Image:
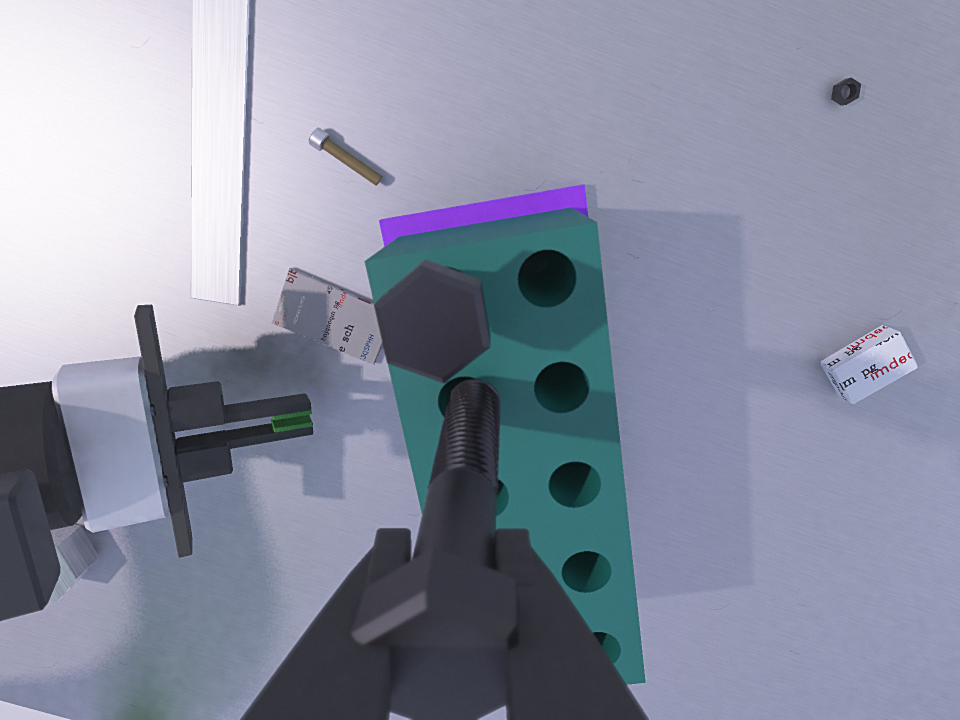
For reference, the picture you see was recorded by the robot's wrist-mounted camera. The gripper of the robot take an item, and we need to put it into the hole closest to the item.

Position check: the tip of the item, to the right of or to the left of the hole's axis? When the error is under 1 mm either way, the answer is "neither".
right
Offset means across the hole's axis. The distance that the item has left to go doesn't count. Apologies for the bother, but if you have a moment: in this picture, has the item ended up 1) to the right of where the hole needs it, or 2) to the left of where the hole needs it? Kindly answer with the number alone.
1
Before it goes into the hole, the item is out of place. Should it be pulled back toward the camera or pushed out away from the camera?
Pushed out
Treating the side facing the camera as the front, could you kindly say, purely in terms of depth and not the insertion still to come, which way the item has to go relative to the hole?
Toward the back
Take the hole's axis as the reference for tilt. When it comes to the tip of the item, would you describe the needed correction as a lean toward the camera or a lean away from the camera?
Away
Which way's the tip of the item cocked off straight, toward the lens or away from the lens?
Toward
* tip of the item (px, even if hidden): (474, 402)
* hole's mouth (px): (465, 401)
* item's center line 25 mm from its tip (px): (470, 434)
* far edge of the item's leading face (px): (472, 423)
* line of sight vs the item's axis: 26°
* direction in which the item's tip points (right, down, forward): [0.05, -0.36, 0.93]
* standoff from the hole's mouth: 4.0 mm
